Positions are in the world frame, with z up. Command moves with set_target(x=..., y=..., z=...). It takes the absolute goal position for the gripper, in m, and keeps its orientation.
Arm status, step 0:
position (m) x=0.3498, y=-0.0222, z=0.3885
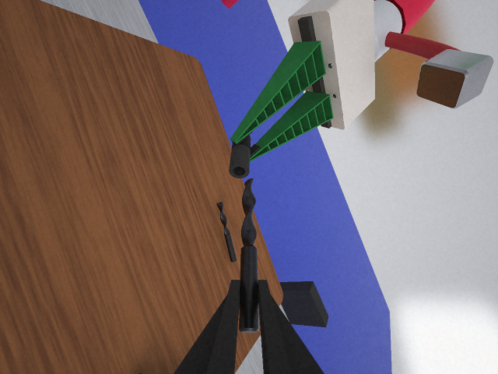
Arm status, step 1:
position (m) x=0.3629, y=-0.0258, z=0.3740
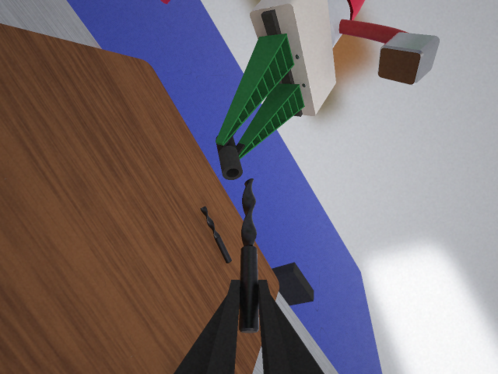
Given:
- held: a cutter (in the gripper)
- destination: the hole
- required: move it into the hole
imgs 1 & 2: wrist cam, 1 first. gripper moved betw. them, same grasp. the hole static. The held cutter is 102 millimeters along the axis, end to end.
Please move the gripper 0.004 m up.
set_target(x=0.3629, y=-0.0258, z=0.3780)
